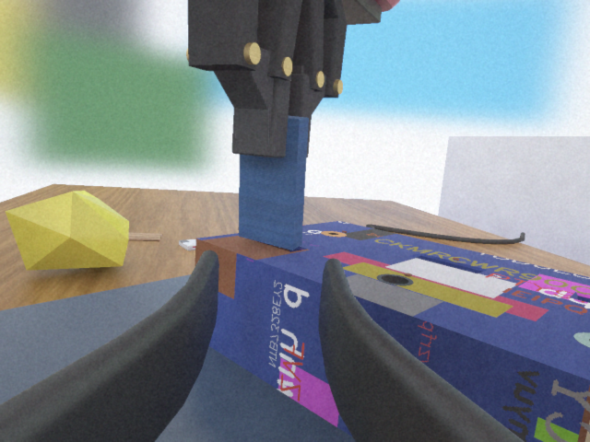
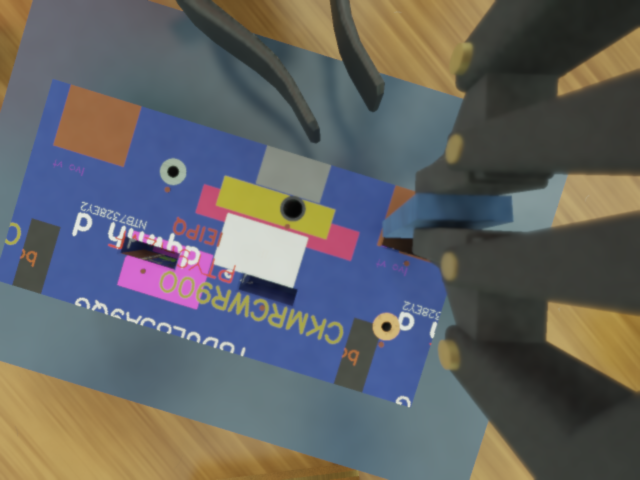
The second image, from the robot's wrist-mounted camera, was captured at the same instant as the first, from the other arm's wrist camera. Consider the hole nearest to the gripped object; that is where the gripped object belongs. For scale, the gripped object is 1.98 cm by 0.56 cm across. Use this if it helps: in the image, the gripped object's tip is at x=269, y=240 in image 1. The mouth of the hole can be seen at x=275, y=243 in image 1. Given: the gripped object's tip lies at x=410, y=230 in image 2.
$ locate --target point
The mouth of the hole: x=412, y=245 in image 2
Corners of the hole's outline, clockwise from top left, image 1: x=247, y=237, x=261, y=235, x=304, y=248, x=290, y=251
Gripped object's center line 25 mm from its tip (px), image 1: x=272, y=162
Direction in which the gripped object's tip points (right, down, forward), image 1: [-0.05, 0.94, 0.33]
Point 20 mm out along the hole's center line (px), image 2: x=436, y=251
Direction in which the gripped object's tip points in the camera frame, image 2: [0.05, 0.14, 0.99]
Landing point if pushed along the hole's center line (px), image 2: x=409, y=230
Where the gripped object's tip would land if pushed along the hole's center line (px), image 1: x=269, y=246
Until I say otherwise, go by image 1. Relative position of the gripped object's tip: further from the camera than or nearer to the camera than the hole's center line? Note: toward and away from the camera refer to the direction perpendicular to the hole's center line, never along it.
Nearer
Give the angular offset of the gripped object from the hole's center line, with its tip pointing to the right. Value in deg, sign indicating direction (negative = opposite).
2
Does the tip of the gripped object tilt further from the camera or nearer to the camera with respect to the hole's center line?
Further
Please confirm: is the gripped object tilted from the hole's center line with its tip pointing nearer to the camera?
No
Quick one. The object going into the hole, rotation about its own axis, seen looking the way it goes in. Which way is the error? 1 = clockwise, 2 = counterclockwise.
2
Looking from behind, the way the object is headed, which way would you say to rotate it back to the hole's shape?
Clockwise.
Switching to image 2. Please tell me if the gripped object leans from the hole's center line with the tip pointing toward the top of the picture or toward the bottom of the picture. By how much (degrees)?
Down, 8°
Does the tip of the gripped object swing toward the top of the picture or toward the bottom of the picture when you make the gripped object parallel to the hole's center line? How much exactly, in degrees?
Up, 8°
